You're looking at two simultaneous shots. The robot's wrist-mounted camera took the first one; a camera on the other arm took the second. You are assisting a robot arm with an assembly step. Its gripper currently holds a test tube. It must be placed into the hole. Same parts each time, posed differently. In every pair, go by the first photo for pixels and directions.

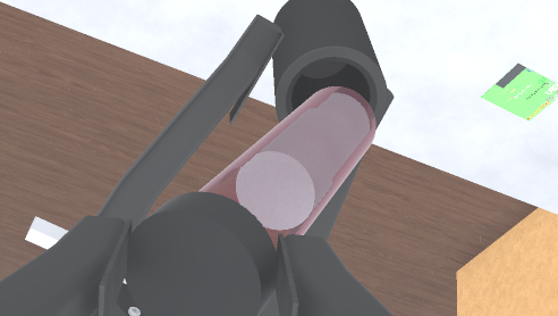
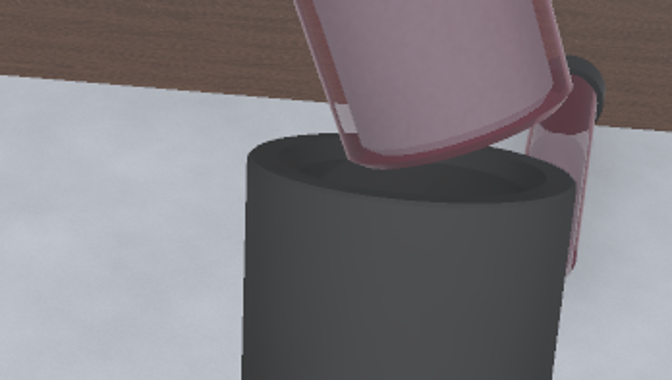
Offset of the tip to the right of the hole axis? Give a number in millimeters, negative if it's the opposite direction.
1
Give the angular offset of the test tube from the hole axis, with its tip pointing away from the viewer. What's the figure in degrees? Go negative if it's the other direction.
14

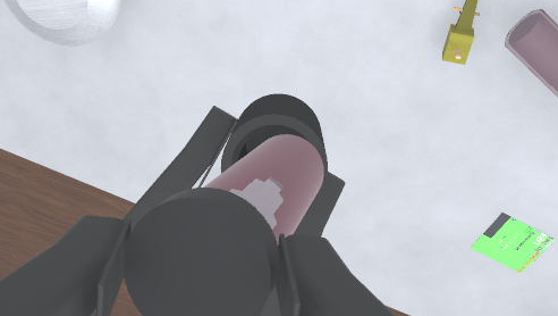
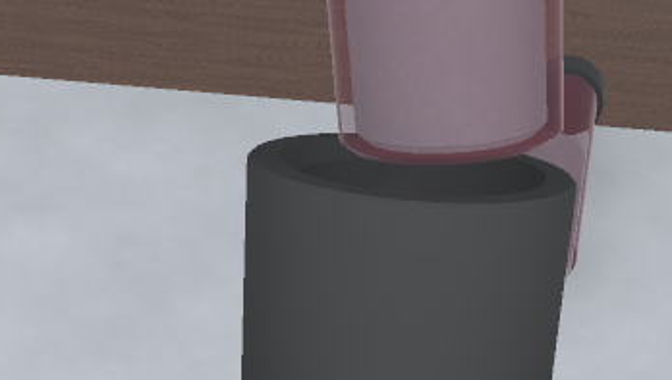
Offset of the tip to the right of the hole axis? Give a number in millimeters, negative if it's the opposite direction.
4
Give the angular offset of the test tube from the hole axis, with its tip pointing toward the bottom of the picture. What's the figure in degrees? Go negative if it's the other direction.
2

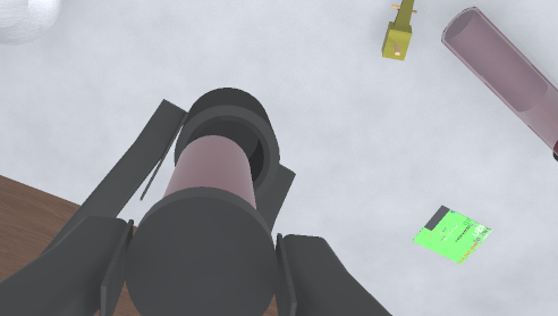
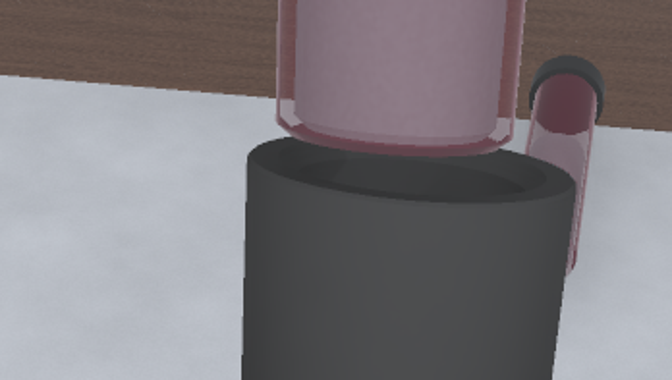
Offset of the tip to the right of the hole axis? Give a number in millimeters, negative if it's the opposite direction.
-5
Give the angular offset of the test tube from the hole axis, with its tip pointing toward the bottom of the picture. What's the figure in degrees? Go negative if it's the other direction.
2

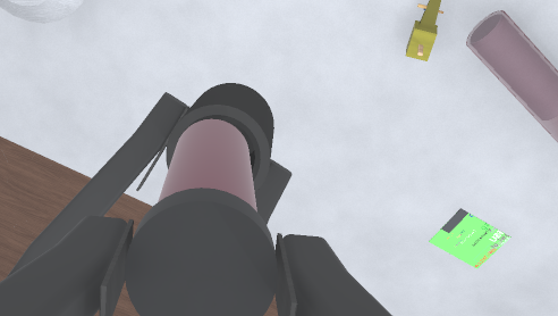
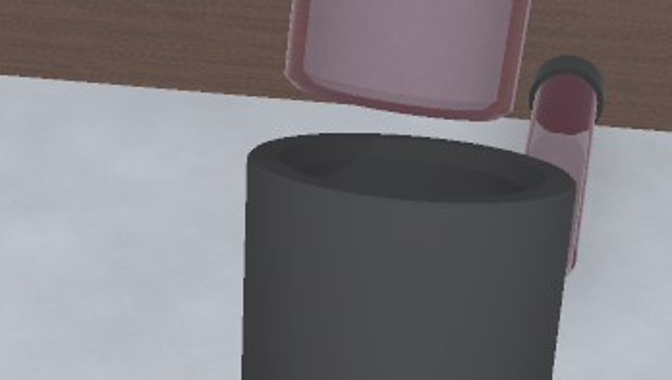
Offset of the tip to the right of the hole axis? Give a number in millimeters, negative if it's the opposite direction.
-1
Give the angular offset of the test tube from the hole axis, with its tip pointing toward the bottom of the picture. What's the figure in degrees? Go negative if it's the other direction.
0

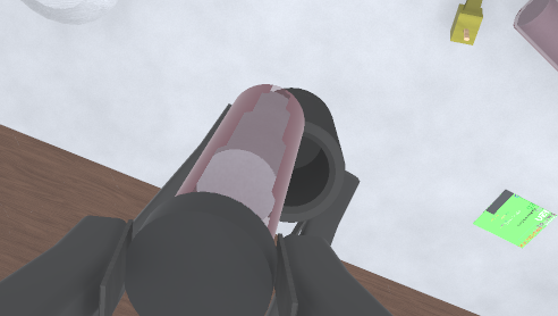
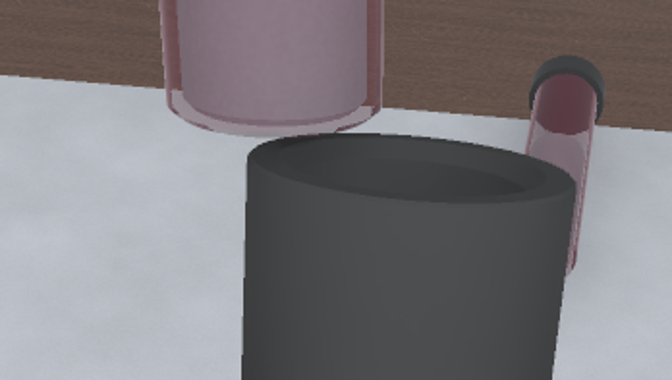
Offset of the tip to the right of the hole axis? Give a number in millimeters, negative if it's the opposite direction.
-9
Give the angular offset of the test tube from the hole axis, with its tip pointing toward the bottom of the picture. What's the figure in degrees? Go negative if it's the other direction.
-4
